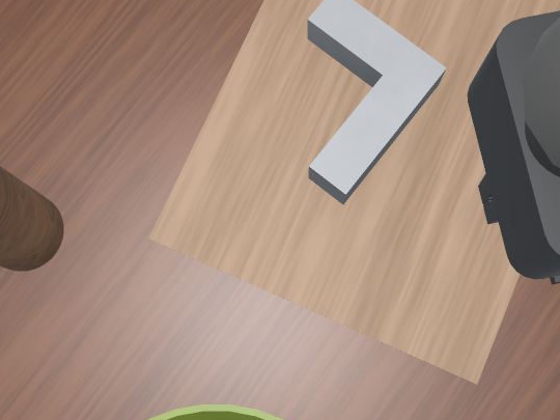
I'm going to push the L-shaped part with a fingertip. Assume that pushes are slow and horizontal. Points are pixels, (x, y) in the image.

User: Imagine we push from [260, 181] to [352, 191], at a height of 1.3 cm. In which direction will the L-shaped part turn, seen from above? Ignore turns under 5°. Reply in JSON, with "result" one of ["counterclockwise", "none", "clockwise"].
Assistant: {"result": "counterclockwise"}
